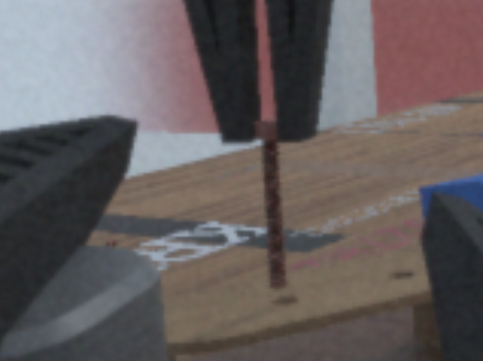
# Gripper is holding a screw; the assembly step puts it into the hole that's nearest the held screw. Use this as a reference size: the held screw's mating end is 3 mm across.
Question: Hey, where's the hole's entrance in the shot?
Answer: (284,300)
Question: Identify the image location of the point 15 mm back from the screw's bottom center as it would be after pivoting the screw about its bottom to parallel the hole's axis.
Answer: (271,196)
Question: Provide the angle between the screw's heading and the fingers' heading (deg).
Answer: 1 deg
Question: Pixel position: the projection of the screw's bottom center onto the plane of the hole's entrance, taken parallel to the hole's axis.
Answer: (279,304)
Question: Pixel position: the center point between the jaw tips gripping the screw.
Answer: (270,139)
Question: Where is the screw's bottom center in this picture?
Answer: (278,287)
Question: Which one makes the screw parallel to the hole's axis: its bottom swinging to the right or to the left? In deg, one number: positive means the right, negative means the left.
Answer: 1
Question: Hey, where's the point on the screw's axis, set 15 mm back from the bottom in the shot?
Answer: (272,195)
